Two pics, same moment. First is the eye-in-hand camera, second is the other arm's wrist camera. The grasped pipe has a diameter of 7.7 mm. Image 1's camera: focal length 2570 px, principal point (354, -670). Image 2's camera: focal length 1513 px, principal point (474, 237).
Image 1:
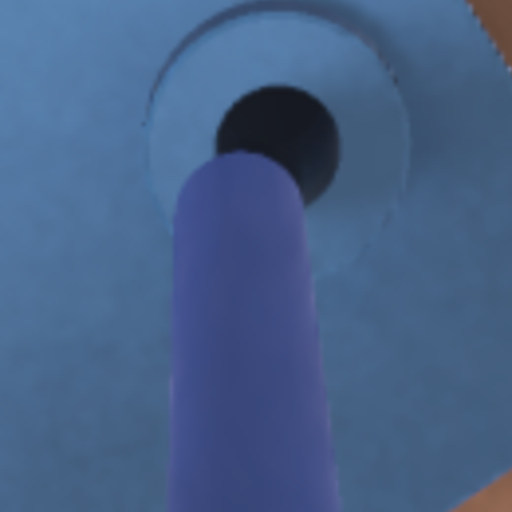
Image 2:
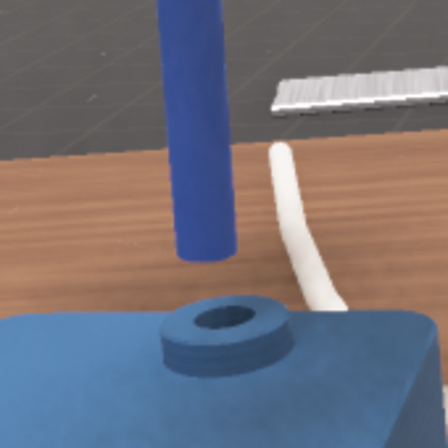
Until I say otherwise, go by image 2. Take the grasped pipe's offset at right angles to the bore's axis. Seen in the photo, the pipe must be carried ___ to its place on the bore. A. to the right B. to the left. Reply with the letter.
A
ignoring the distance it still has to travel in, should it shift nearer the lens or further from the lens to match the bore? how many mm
further from the lens, 2.8 mm
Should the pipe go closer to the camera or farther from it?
Farther
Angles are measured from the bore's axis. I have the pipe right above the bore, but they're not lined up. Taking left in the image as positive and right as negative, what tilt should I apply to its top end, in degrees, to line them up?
3.3°
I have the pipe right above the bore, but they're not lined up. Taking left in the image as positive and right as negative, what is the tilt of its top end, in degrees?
-3.3°
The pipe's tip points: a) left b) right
a
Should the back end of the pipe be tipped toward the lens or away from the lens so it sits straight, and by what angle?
Away from the lens, 3.8°
